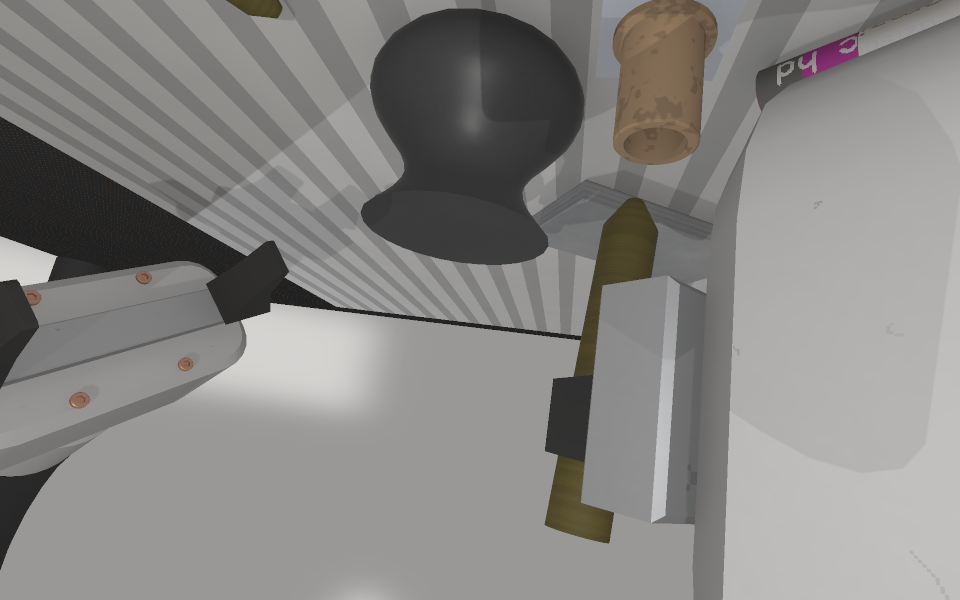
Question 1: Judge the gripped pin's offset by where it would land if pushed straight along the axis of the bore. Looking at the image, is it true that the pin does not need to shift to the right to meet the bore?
No
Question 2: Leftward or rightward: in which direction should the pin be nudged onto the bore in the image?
Rightward
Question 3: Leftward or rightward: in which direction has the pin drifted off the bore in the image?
Leftward
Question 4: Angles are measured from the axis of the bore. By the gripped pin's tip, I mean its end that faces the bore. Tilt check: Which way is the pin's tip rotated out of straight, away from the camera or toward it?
The tip is rotated 6° away from the camera.
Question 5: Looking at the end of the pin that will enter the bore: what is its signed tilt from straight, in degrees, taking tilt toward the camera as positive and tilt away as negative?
-6°
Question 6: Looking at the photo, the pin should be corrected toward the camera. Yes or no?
Yes
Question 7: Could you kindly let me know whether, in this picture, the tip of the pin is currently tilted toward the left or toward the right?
The tip is tilted toward the right.
